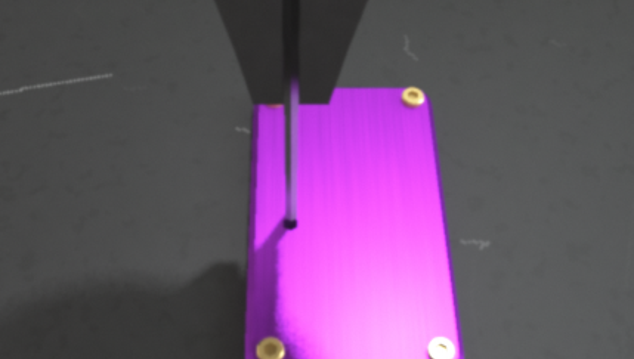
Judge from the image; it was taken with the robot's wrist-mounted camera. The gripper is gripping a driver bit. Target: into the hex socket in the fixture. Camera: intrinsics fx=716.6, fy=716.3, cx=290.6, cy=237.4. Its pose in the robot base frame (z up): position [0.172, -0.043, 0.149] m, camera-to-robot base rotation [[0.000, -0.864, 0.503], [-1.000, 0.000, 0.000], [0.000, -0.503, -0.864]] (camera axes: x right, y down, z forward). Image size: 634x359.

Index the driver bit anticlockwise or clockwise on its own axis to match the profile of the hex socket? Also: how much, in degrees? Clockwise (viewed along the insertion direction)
Can't tell exactly from this view: somewhere between 21 deg clockwise and 10 deg anticlockwise. A closer look or another angle would help.

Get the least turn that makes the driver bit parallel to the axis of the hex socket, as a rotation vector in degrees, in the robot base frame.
[0, -1, 0]

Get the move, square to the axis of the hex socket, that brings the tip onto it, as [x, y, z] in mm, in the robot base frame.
[-2.2, 0.1, 0.0]

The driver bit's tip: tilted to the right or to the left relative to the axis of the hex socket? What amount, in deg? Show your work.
Tip at (291, 215)
50 mm back along its center line: (291, 61)
If it were straight, that would be at (291, 65)
The difference has a component of 0.0 px to the right
At about 5.67 px/mm, that's 0.0 / 5.67 = 0.0 mm
Its rear end leans asin(0.0 / 50) = 0° that way
=> 0 deg

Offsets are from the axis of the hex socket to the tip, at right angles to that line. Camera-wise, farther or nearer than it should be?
Farther

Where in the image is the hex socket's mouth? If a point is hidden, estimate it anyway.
(290, 223)

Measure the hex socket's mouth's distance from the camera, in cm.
16.8 cm

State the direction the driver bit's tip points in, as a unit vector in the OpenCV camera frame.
[0.00, 0.52, 0.86]

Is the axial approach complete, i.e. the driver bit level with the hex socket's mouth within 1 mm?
Yes

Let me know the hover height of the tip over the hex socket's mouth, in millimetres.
0.2

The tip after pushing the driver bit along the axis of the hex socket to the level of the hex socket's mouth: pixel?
(291, 216)

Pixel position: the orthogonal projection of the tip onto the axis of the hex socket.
(290, 223)
